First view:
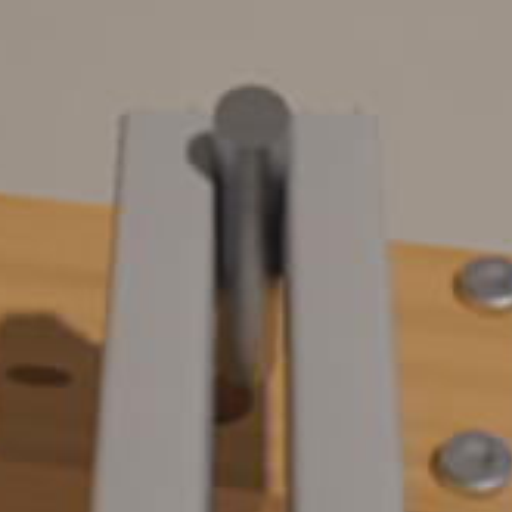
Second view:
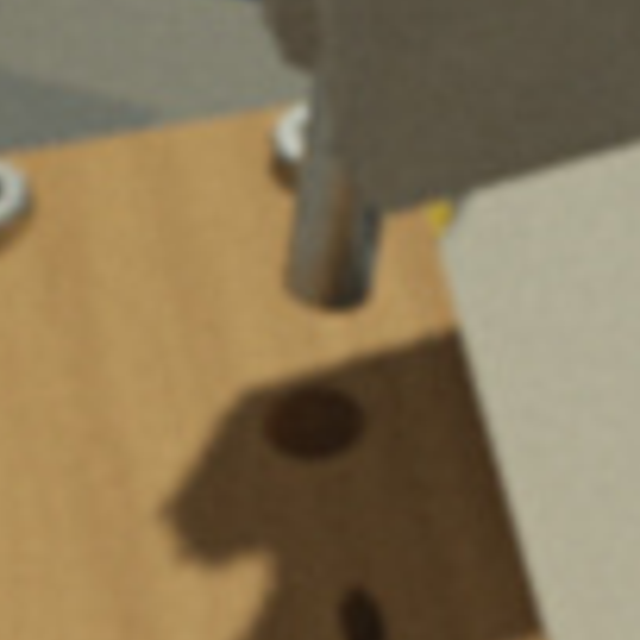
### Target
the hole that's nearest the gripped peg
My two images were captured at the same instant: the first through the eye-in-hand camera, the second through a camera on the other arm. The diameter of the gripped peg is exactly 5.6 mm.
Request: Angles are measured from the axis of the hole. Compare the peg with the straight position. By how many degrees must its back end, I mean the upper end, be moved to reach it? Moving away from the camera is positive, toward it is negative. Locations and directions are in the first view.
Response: +14°

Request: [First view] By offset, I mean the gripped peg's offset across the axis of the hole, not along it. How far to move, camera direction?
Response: 2.5 mm away from the camera.

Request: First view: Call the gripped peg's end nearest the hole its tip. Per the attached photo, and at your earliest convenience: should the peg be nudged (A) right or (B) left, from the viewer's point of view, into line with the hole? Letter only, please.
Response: B

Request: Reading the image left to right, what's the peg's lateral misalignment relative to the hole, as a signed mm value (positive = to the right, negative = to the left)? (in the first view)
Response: +2.4 mm

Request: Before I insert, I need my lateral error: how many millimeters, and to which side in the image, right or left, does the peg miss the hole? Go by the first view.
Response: 2.4 mm, right
